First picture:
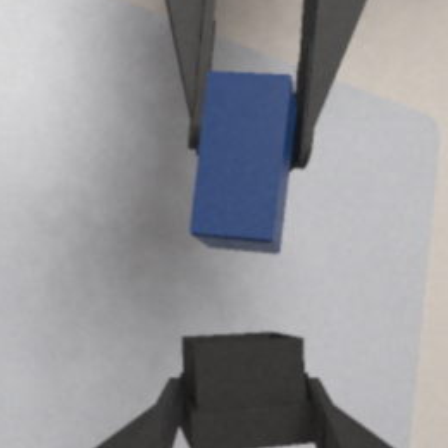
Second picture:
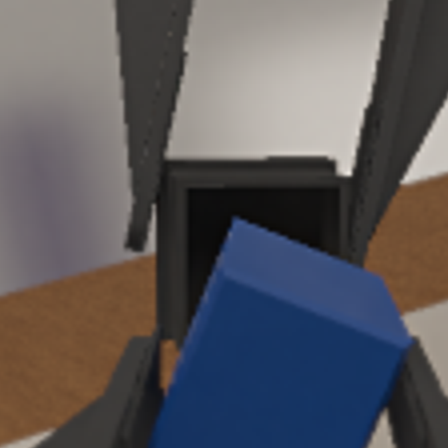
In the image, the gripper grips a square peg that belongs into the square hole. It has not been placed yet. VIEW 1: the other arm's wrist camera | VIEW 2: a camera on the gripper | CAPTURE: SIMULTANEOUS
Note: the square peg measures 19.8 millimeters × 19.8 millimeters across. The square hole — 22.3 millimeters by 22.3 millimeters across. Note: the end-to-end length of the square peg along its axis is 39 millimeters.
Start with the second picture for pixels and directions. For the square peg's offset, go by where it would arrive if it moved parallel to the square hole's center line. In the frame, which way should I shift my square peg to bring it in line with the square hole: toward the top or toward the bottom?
top
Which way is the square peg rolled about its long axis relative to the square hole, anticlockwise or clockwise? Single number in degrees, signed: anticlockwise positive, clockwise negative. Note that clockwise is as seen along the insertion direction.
-22
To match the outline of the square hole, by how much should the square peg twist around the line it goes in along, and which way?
Anticlockwise, 22°.
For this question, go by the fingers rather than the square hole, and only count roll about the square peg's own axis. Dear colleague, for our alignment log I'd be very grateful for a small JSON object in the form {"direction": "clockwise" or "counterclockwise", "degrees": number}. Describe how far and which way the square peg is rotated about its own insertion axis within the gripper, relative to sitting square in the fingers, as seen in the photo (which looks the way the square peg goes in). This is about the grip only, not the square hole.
{"direction": "clockwise", "degrees": 22}
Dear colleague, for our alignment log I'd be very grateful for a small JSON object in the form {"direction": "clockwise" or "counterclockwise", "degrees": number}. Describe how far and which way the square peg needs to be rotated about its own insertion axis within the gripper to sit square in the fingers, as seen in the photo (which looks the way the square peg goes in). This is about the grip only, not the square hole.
{"direction": "counterclockwise", "degrees": 22}
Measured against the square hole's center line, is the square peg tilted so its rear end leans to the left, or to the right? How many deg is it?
9° left
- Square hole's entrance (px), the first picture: (238, 337)
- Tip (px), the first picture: (237, 245)
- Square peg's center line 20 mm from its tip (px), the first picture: (246, 166)
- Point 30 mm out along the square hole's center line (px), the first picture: (233, 213)
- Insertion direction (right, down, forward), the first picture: [0.04, 1.00, 0.04]
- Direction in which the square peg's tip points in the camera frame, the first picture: [-0.11, 0.99, -0.01]
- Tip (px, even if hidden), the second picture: (278, 318)
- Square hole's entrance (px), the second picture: (263, 264)
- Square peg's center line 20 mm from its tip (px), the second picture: (278, 353)
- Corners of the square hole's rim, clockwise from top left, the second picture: (185, 187), (340, 185), (339, 338), (186, 342)
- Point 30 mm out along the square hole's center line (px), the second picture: (300, 299)
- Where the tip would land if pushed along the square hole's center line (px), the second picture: (253, 289)
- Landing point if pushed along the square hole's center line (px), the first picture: (240, 335)
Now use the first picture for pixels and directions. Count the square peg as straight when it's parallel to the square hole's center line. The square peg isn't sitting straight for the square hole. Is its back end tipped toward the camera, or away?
Away
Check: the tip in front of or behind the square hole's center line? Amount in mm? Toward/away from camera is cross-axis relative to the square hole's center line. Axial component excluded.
3.9 mm behind
